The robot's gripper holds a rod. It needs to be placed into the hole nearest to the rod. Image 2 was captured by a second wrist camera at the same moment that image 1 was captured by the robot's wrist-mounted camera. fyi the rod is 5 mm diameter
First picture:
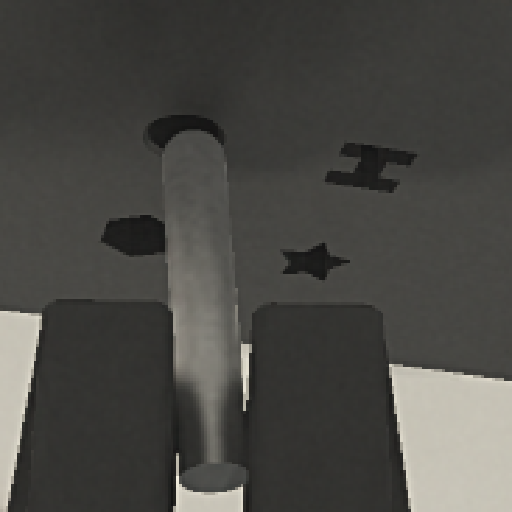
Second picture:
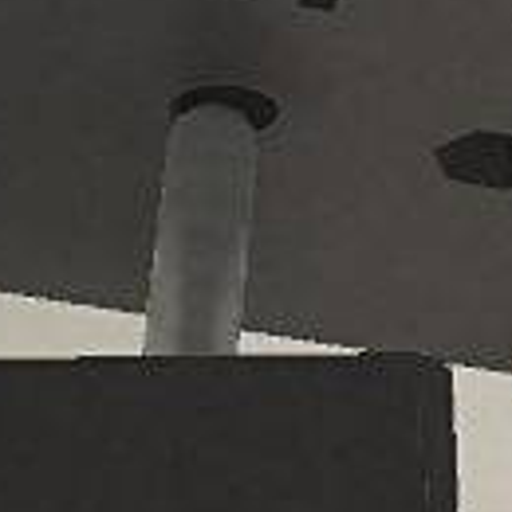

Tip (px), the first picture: x=192, y=135
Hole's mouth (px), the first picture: x=183, y=137
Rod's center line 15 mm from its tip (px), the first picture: x=203, y=303
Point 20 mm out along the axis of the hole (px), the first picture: x=177, y=366
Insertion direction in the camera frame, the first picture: [0.01, -0.79, 0.61]
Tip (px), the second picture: x=216, y=112
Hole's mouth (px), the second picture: x=227, y=115
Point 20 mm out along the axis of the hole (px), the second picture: x=197, y=445
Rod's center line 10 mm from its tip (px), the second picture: x=199, y=264
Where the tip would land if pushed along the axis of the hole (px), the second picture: x=216, y=109
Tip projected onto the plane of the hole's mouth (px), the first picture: x=192, y=133
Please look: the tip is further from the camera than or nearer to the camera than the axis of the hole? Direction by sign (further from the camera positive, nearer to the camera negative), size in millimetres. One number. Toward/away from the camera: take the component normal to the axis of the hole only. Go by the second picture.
-0.6
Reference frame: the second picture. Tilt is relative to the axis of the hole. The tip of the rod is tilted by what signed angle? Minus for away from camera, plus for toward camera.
-4°
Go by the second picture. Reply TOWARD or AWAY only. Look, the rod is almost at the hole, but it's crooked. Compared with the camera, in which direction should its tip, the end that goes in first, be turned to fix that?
TOWARD
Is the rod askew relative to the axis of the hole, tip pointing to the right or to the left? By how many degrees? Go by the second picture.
Right, 1°
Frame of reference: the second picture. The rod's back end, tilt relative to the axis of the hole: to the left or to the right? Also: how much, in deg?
Left, 1°
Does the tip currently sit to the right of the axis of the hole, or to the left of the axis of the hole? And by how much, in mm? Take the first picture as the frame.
Right, 0.6 mm
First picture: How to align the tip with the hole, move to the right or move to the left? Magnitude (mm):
Left, 0.6 mm
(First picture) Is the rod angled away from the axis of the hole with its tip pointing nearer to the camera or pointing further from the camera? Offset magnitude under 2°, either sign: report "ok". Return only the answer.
ok
